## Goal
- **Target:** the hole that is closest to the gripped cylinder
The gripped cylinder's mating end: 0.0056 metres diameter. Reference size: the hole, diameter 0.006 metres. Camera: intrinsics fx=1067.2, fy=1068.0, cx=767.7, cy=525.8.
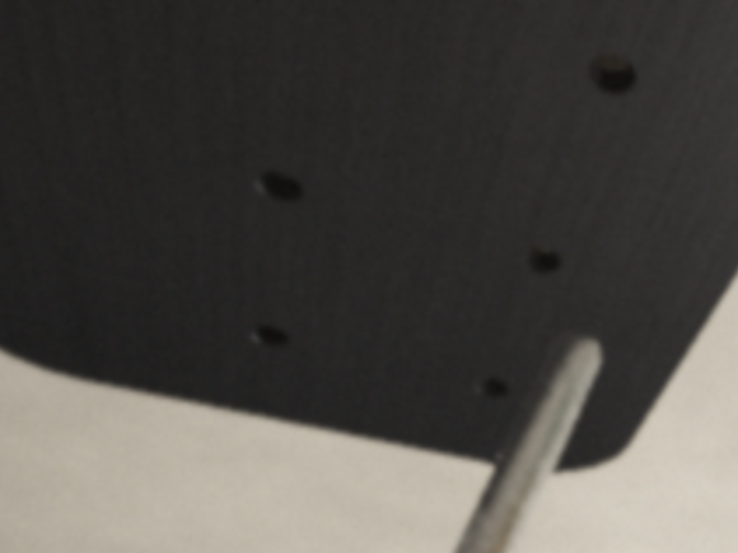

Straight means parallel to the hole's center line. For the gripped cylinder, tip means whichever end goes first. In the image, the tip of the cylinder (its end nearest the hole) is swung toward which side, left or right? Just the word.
right
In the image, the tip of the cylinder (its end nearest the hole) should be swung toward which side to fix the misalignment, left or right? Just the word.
left
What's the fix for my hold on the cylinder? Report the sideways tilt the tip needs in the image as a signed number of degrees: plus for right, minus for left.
-16°
